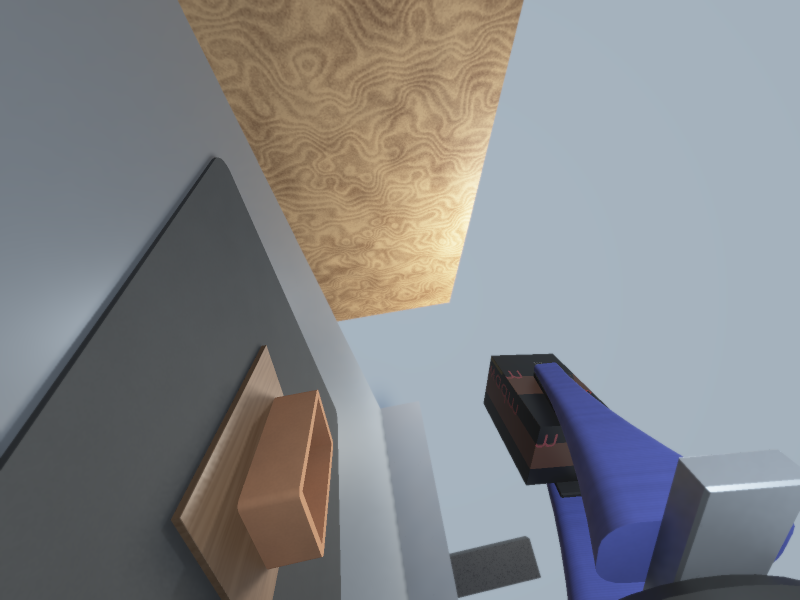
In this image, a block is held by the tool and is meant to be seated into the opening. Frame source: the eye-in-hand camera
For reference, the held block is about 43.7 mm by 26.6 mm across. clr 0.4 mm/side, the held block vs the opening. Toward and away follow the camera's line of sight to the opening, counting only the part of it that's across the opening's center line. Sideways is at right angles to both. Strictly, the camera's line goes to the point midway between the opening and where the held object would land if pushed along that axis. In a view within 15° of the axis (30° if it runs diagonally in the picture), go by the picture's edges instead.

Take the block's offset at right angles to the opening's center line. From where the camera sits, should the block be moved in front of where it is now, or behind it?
behind

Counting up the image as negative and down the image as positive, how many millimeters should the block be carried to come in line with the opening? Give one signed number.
+4.1 mm

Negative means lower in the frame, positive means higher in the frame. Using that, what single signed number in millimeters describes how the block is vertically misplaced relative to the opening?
+4.1 mm

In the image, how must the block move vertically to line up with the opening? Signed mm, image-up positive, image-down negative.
-4.1 mm

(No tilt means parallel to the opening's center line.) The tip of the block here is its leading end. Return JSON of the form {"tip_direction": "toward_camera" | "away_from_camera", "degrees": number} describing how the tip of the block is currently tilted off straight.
{"tip_direction": "toward_camera", "degrees": 7}

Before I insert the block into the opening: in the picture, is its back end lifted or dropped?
Dropped

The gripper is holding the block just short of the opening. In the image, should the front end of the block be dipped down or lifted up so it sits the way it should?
down

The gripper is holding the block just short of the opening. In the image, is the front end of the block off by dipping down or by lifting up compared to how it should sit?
up
